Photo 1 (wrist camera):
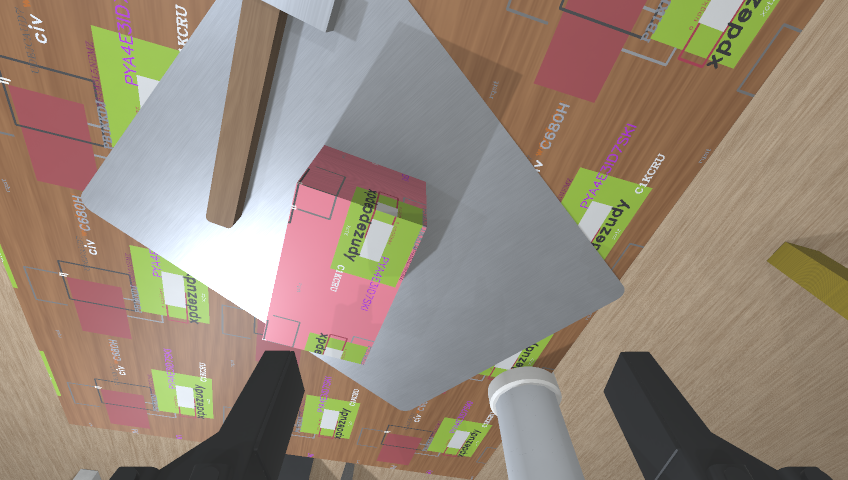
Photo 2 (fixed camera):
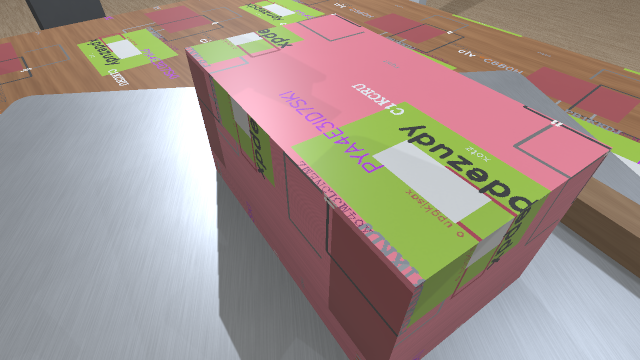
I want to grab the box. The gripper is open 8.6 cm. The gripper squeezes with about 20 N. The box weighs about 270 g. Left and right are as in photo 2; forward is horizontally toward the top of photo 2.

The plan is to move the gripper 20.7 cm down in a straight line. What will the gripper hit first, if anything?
Nothing
